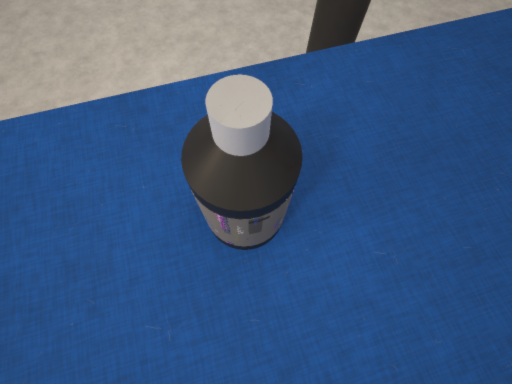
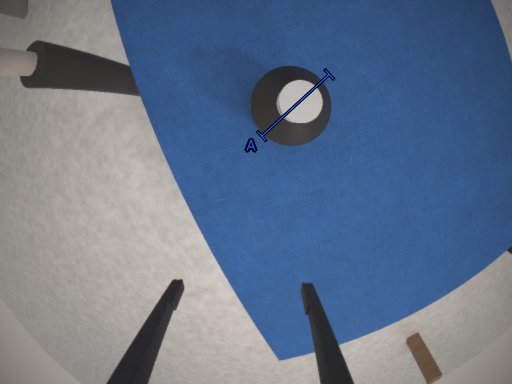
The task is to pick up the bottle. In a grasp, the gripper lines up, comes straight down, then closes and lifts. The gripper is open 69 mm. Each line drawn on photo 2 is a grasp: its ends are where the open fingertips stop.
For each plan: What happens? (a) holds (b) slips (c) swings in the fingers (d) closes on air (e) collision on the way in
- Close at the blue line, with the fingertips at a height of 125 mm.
a
